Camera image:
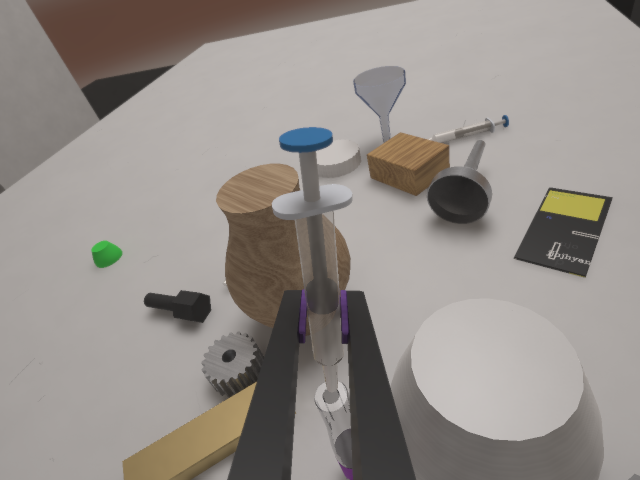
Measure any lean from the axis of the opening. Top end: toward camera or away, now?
away
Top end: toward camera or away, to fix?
toward
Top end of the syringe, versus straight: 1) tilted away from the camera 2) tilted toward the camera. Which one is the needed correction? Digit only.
2
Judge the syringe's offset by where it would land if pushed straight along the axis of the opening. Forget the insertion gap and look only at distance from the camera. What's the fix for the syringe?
Move it away from the camera.
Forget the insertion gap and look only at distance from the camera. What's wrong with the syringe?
Too close to the camera.
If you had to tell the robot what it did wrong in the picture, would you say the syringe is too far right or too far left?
I'd say it's too far right.
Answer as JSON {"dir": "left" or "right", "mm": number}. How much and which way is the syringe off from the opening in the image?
{"dir": "right", "mm": 1}
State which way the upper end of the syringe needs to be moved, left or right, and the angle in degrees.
Left, 10 degrees
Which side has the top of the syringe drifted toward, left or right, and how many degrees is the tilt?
Right, 10°
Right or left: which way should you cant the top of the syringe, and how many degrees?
Left, 10 degrees
